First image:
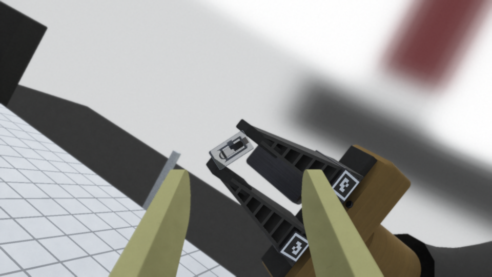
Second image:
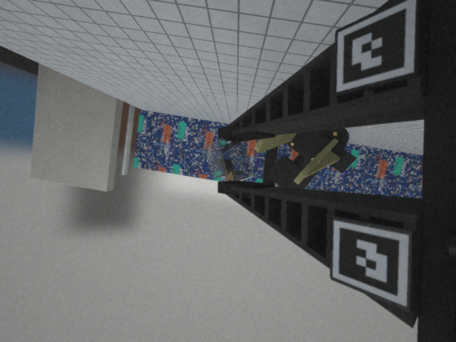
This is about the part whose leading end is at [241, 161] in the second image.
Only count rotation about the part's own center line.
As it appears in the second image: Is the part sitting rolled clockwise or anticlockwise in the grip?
anticlockwise
